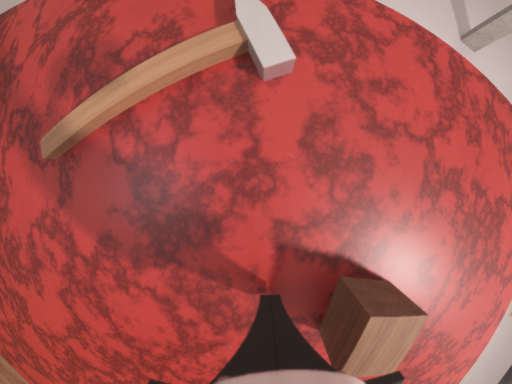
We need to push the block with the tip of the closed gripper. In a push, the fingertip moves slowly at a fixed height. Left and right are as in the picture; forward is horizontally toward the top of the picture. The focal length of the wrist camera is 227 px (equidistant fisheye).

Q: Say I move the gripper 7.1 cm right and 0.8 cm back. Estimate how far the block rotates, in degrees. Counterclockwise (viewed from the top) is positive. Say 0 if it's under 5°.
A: -24
